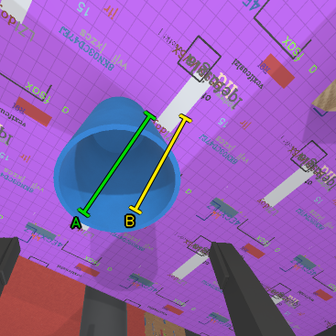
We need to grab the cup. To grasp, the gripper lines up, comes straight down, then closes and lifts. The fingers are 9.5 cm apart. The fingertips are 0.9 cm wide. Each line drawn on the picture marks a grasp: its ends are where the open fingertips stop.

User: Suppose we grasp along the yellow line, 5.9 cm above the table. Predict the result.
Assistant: It slips out as the fingers close.
